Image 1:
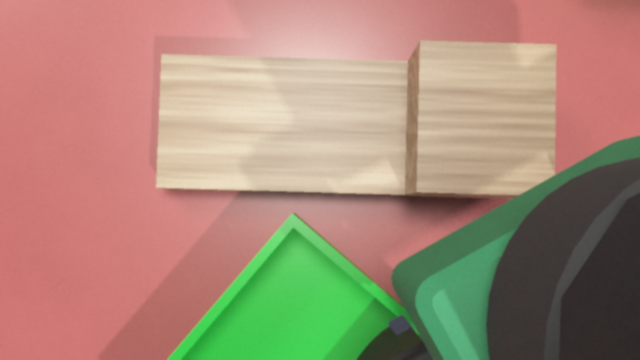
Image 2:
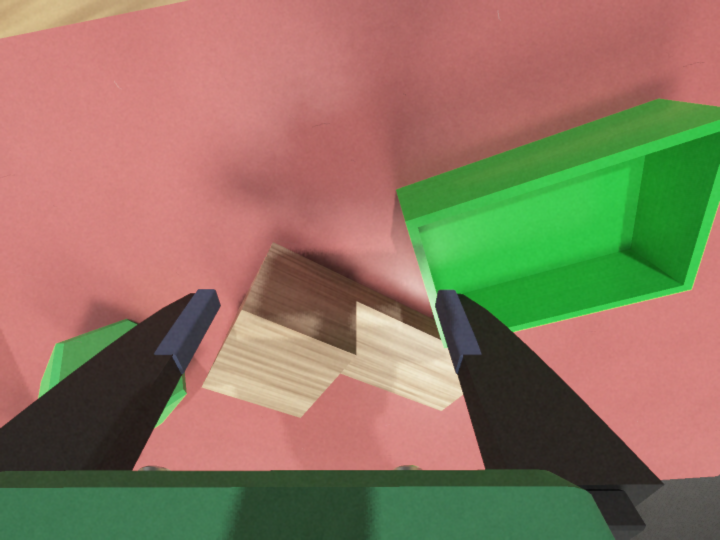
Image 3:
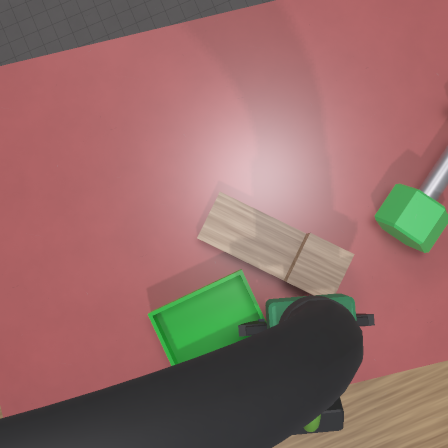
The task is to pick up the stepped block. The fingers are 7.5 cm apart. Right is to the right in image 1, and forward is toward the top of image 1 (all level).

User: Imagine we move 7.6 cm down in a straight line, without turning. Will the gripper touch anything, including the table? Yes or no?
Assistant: Yes
